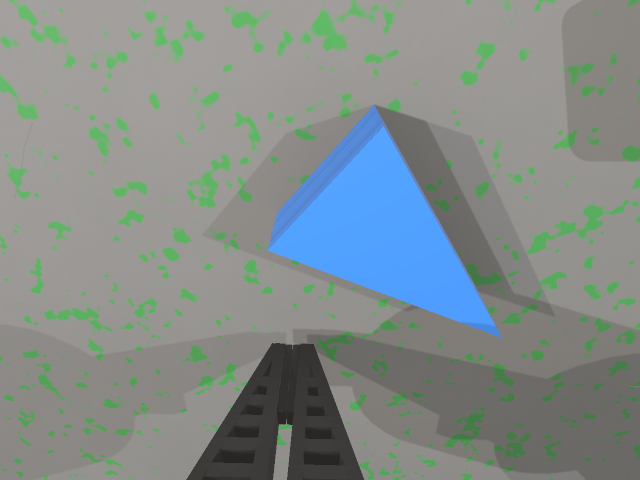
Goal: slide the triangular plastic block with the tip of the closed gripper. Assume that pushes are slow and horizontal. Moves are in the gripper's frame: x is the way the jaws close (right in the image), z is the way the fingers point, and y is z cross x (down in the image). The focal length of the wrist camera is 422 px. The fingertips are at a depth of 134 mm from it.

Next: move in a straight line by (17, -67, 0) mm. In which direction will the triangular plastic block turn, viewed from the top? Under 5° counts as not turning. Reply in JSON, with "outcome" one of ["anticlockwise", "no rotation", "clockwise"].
{"outcome": "clockwise"}

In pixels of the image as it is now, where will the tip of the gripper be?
(355, 145)

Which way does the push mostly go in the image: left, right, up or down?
up

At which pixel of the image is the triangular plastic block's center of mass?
(384, 227)

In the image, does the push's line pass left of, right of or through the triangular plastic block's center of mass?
Left of it

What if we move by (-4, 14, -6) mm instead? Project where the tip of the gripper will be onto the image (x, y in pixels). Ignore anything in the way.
(280, 396)

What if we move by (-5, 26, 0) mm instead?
(280, 405)

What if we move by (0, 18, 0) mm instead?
(294, 389)
